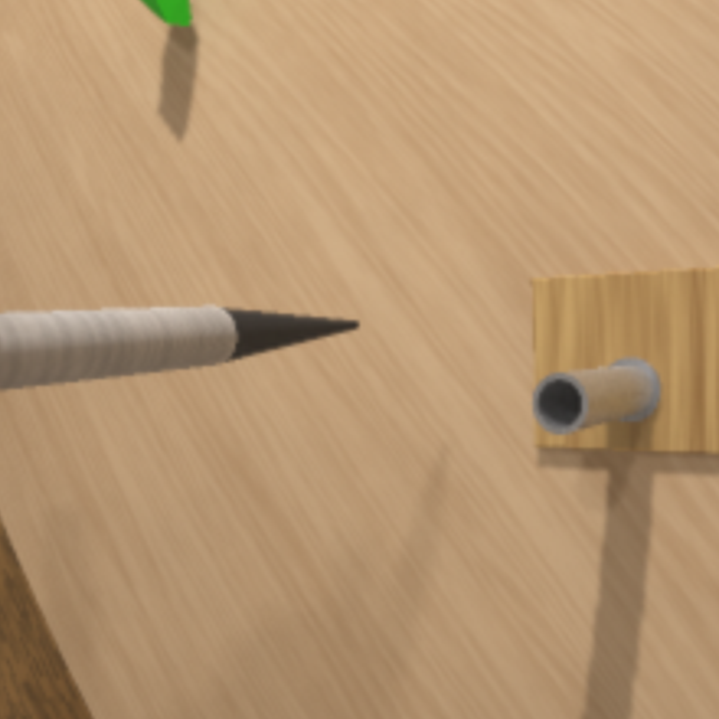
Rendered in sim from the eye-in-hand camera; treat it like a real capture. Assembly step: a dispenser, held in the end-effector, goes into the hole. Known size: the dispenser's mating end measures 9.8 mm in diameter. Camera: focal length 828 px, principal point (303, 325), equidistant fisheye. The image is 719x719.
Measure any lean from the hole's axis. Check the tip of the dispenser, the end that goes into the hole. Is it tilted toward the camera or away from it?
Away from it
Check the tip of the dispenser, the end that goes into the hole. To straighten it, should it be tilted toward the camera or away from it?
Toward the camera
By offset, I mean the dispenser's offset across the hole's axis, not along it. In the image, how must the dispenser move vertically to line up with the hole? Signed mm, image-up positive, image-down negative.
-20 mm
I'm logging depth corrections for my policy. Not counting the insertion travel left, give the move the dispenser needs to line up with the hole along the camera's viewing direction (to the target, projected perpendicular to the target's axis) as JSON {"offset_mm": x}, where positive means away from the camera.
{"offset_mm": -40}
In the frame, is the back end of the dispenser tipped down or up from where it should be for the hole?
down
